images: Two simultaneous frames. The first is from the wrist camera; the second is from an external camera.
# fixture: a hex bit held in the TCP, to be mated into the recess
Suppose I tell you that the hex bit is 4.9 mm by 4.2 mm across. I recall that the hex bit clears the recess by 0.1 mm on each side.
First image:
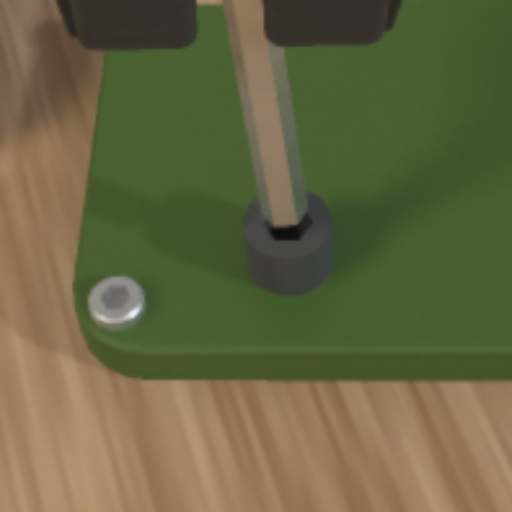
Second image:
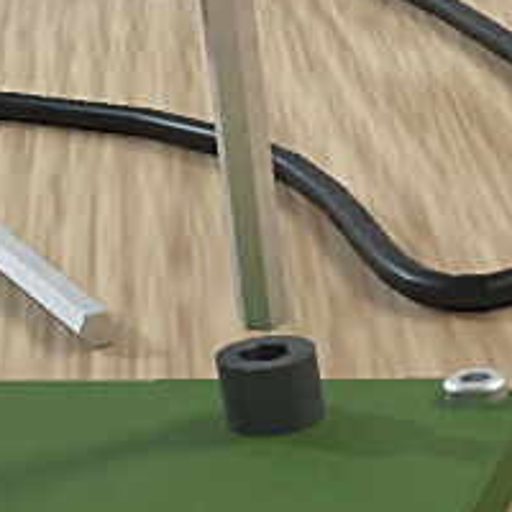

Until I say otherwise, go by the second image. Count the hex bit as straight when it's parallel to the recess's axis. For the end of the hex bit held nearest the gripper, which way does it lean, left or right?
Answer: right

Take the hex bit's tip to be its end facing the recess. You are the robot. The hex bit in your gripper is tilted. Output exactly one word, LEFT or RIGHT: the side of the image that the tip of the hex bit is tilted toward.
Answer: LEFT

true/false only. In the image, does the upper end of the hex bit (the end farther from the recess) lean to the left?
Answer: false

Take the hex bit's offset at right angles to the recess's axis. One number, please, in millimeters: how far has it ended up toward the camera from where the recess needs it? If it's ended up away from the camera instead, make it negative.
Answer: -0.7 mm

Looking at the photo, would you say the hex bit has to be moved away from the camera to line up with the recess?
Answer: No

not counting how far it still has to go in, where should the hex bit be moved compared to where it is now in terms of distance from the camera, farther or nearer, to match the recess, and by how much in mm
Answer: nearer, 0.7 mm

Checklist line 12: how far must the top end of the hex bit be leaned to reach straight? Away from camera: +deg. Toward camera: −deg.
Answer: 6°
